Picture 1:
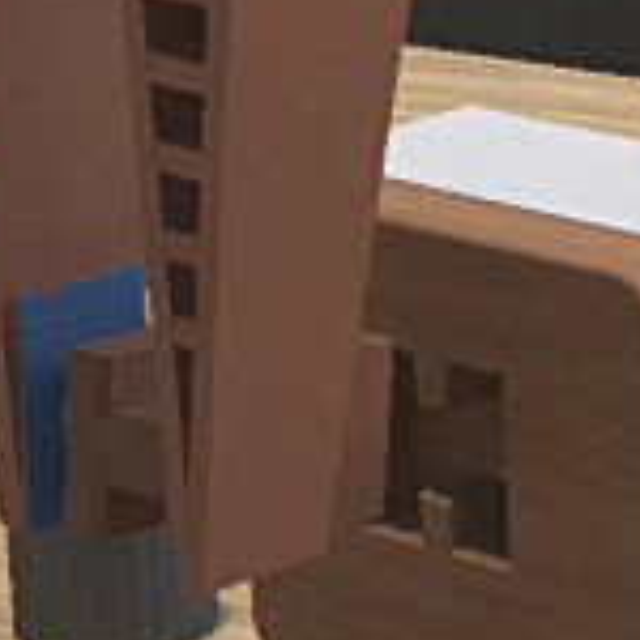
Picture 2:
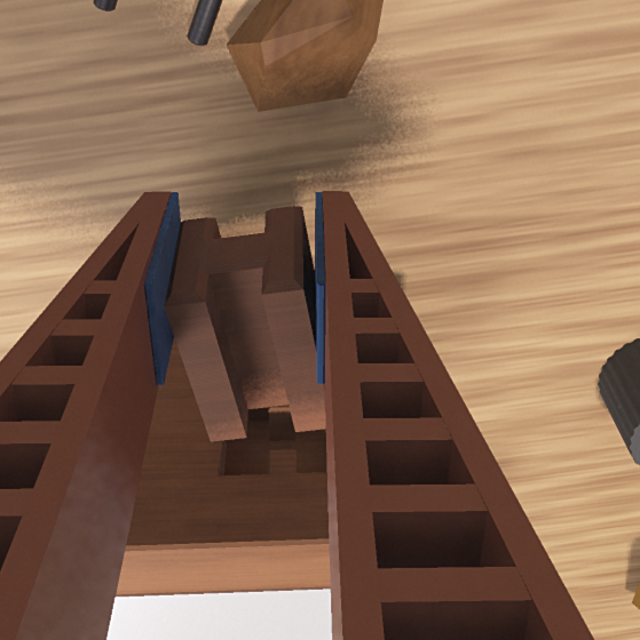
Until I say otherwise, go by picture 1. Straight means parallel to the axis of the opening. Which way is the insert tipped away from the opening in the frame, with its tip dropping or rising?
dropping
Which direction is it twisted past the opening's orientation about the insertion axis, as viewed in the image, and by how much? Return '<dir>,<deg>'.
clockwise,2
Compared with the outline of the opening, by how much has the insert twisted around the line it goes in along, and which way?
Clockwise, 2°.
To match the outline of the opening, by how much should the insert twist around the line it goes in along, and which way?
Anticlockwise, 2°.
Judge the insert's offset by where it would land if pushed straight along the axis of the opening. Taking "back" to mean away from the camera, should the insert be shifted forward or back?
back
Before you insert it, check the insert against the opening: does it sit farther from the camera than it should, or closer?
Closer
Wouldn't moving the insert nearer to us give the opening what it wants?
No
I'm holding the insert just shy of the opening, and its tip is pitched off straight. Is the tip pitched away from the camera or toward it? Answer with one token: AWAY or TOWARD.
AWAY
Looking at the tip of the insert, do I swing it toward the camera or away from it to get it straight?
Toward
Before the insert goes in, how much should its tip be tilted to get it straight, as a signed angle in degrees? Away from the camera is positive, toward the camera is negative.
-11°
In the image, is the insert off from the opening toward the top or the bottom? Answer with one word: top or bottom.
top
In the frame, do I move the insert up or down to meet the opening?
down
